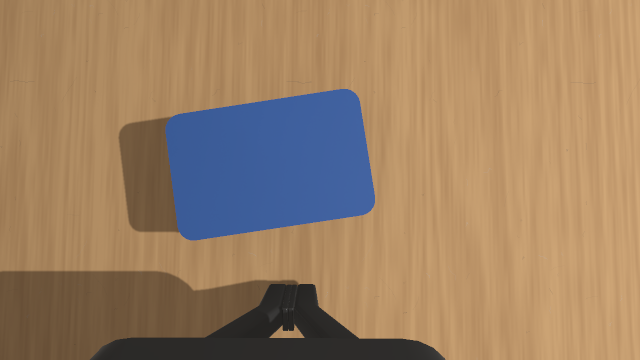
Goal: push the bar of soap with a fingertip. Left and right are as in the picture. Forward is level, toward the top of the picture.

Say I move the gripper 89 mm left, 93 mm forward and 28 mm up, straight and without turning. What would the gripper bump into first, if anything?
The bar of soap

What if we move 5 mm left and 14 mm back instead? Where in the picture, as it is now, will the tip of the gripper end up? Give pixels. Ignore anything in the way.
(281, 323)

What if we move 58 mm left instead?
(179, 293)

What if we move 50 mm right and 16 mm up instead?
(399, 306)

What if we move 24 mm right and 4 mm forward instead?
(339, 287)
